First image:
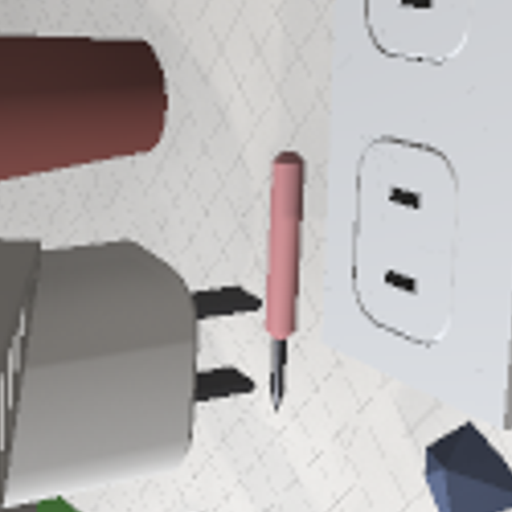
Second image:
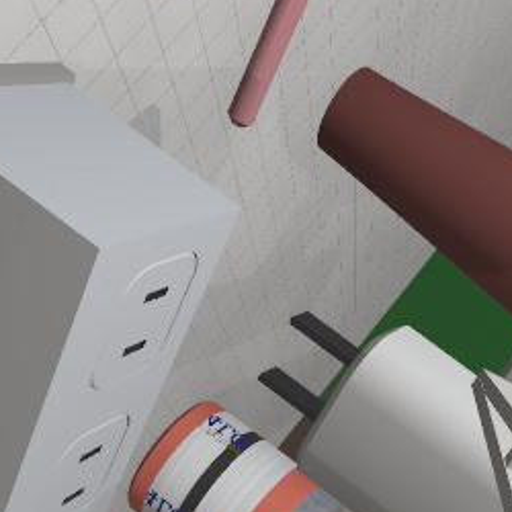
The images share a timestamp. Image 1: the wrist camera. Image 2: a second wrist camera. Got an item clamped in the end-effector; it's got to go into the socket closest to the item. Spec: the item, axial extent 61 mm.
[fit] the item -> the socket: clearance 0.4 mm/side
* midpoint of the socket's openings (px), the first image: (402,240)
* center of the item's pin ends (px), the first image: (248,338)
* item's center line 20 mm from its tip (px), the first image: (125,359)
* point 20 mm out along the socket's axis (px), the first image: (288,256)
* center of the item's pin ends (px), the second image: (281,344)
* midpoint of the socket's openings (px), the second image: (145,322)
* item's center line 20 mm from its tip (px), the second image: (368,409)
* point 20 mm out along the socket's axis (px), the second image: (228,384)
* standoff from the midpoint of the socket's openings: 24.8 mm
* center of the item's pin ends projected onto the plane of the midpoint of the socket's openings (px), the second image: (175,266)
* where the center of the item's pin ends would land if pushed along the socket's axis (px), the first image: (387,314)

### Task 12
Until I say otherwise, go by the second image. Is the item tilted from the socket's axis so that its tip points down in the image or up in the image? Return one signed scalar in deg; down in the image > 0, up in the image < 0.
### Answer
0

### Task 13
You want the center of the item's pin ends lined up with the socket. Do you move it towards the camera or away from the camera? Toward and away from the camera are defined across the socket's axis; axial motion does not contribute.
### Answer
away

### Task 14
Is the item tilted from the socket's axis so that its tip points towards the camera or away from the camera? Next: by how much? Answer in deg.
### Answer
0 deg

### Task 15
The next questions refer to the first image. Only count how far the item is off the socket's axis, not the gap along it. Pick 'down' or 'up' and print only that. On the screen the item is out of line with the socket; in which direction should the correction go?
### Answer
up

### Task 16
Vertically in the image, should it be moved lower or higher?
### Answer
Higher
